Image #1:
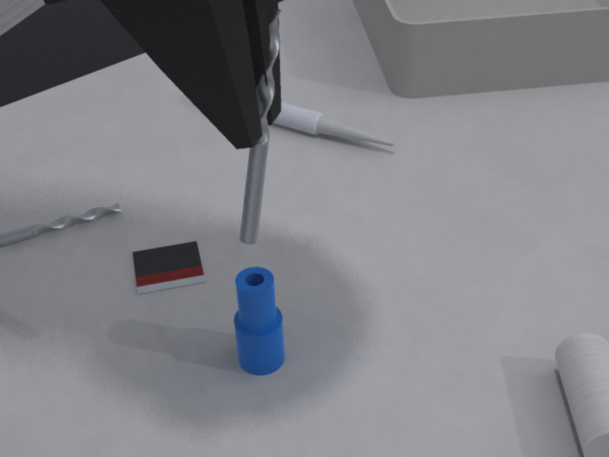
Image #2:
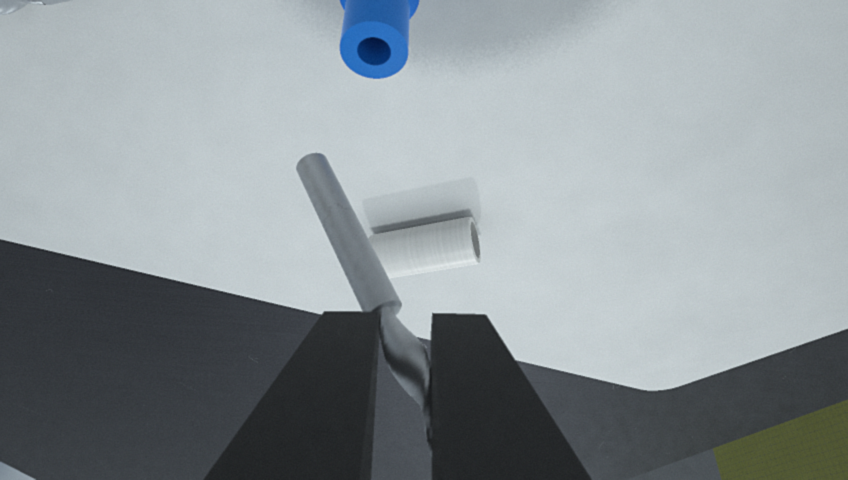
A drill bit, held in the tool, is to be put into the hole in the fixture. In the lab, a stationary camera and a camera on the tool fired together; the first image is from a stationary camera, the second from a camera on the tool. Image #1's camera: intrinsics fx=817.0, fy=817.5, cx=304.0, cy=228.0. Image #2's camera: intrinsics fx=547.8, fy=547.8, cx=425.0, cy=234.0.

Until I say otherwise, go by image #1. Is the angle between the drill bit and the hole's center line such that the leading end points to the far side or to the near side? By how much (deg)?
Near side, 24 deg
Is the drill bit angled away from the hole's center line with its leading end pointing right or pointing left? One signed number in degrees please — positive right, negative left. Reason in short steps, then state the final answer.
Leading end at (248, 242)
50 mm back along its center line: (267, 77)
If it were straight, that would be at (234, 97)
The difference has a component of 35.5 px right
At about 3.59 px/mm, that's 35.5 / 3.59 = 9.9 mm
Its rear end leans asin(9.9 / 50) = 11° that way, so its leading end points left
Answer: -11
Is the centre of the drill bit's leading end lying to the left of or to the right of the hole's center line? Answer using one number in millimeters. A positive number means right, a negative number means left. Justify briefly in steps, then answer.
Leading end at (248, 242), hole at (254, 279)
Gap along the axis ≈ 24.6 mm
Pushed straight in, it lands at (253, 300)
Its miss has a component of 2.9 px left
Scale that way ≈ 3.05 px/mm
Offset = 2.9 / 3.05 = 1.0 mm
Answer: -1.0
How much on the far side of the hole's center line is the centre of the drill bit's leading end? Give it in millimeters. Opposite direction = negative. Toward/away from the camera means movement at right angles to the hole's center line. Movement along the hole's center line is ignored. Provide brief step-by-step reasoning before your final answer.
Image #1: leading end at (248, 242), hole at (254, 279)
Image #2: leading end at (310, 162), hole at (374, 51)
Let g be the gap along the axis, d the offset away from image #1's camera, and s the offset to the right in image #1
s ≈ -1.0 mm
In image #1 it looks 11.5 mm out along the axis: 0.74 g + 0.67 d = 11.5
In image #2 it looks 18.9 mm out along the axis: 0.61 g - 0.44 d + 0.66 s = 18.9
Solving: g = 24.7 mm, d = -10.2 mm
Answer: -10.2
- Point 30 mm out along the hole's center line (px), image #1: (248, 207)
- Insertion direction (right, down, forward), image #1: [0.03, 0.78, 0.63]
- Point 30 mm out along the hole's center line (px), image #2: (363, 173)
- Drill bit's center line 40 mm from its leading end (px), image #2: (413, 369)
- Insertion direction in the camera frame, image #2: [0.00, -0.83, 0.56]
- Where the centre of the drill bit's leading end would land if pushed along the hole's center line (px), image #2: (326, 66)
